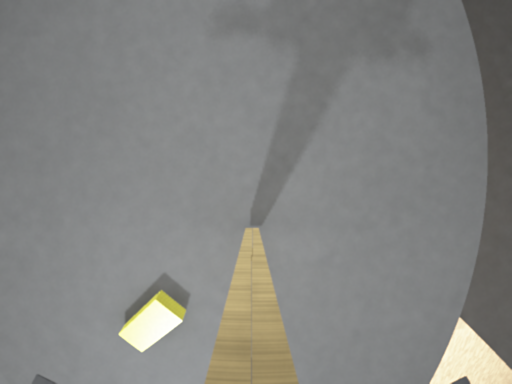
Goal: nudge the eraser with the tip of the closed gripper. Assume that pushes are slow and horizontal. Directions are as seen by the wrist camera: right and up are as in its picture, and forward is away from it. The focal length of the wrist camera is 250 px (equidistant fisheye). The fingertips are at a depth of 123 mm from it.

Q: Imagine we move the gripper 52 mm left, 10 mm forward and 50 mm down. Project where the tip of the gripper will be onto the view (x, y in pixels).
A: [166, 308]

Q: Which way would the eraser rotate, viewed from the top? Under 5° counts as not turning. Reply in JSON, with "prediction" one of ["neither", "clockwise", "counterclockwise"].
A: {"prediction": "neither"}

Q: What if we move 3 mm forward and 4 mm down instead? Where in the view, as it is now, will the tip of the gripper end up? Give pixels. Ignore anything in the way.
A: [252, 239]
